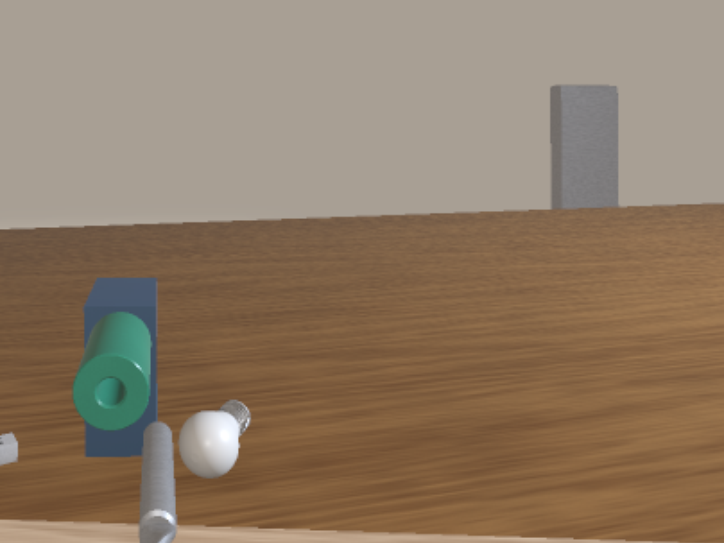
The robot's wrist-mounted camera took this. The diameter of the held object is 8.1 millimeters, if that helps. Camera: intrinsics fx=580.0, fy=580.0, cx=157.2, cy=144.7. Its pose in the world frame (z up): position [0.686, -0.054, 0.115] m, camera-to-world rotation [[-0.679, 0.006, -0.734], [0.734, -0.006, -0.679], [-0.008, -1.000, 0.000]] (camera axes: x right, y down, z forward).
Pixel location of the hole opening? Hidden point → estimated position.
x=110, y=392
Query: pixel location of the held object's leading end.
x=157, y=434
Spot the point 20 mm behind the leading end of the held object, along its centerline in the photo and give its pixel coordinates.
x=157, y=474
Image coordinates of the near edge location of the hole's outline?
x=111, y=378
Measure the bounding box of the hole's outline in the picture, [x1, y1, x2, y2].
[96, 378, 124, 406]
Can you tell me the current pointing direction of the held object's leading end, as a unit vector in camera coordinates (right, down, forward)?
[0.00, 0.00, 1.00]
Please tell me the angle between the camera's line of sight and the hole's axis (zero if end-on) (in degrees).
23
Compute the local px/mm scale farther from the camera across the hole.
3.4
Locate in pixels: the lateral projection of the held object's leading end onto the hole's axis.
x=108, y=406
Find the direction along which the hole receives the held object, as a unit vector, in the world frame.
[-0.73, -0.68, 0.00]
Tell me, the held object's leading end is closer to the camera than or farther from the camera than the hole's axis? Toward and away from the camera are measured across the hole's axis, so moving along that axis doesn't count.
farther
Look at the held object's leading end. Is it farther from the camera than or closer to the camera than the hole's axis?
farther
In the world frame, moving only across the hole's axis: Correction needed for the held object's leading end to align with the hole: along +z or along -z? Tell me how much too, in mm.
8.0 mm +z
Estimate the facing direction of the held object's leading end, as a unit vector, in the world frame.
[-0.73, -0.68, 0.00]
